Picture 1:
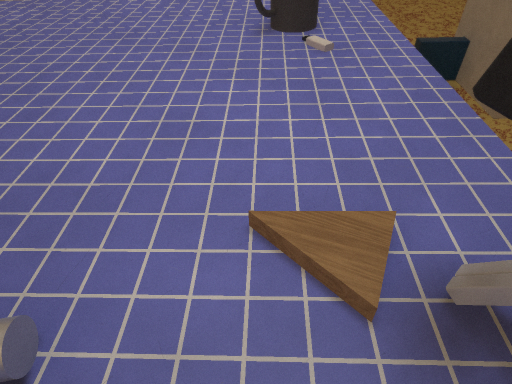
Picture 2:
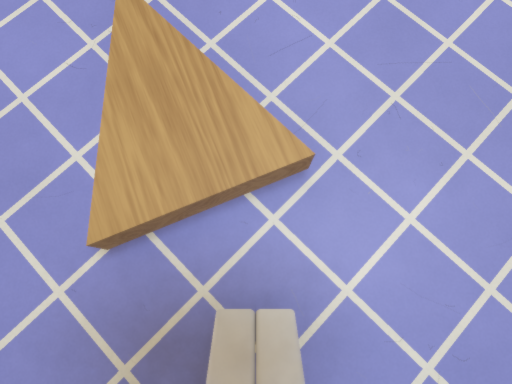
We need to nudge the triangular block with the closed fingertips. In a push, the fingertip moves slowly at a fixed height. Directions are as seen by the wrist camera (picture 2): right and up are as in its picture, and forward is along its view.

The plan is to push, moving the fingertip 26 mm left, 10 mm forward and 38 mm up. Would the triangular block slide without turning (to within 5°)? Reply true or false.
false
